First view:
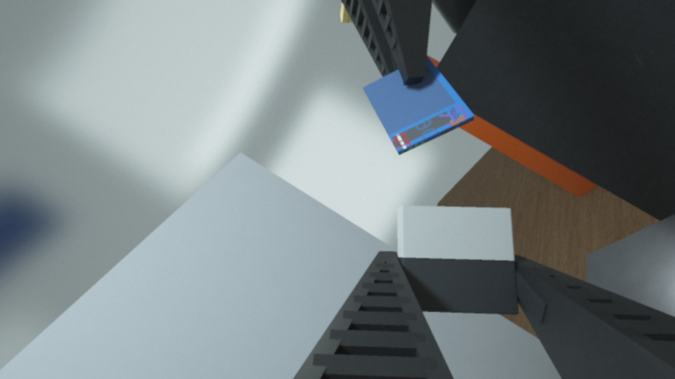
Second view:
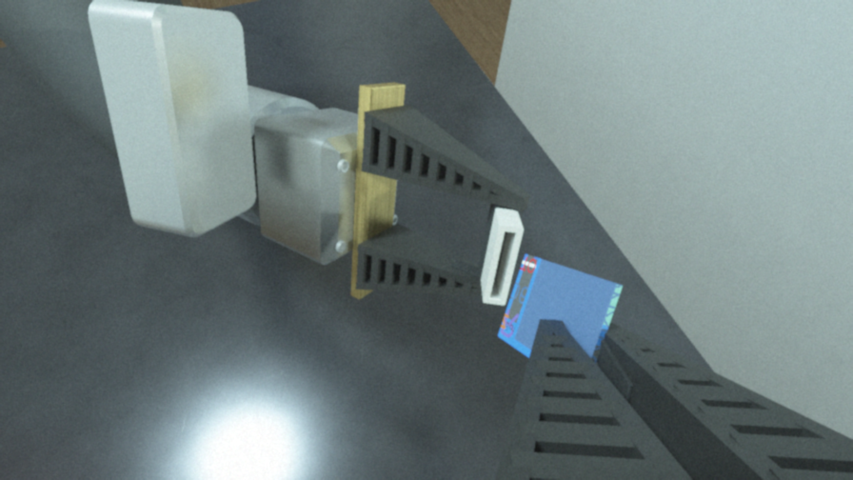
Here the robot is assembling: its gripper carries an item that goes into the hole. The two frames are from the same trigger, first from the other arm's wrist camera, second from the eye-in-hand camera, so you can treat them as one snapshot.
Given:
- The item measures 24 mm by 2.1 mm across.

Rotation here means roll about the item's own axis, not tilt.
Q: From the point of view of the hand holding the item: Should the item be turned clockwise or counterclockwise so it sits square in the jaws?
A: Counterclockwise
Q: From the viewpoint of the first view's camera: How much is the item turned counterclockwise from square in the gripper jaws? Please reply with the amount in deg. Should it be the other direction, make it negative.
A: +18
